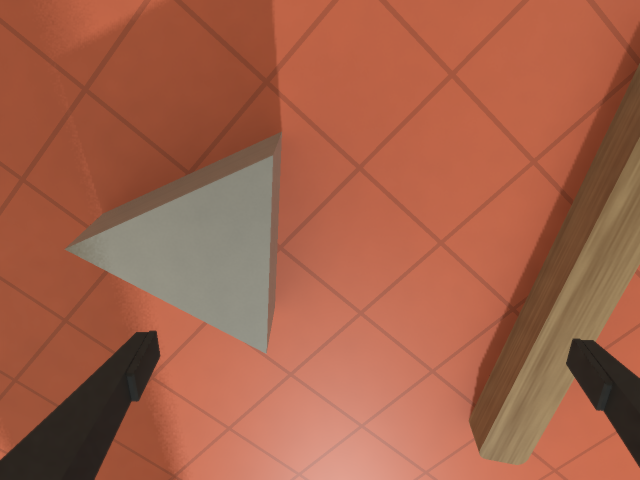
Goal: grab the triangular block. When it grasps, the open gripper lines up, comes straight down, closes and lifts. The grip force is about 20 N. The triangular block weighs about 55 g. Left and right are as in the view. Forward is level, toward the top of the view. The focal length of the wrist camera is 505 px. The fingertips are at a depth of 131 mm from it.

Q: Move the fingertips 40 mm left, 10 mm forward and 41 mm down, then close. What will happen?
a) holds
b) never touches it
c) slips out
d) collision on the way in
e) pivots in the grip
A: a

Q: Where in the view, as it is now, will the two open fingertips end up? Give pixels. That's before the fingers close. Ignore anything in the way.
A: (71, 238) and (396, 243)

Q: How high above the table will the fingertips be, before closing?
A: 16 mm
